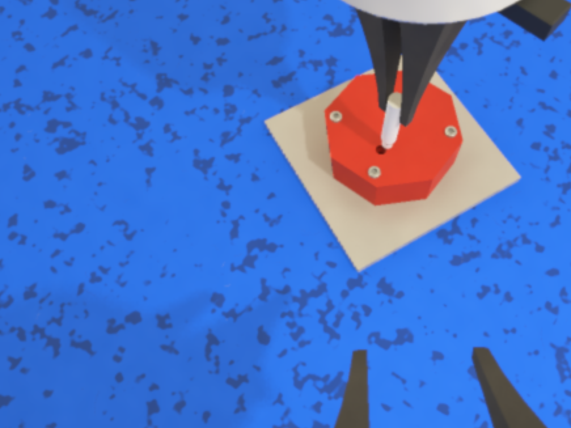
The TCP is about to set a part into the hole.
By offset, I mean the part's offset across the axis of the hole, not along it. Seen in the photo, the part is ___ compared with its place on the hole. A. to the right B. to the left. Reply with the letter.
A
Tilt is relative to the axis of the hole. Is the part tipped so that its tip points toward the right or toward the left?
Its tip points toward the left.
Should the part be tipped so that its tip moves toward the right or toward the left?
Its tip should move toward the right.
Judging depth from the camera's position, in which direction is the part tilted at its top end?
Toward the camera's position
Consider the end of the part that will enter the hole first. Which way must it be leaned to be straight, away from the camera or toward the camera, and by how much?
Toward the camera, 5°
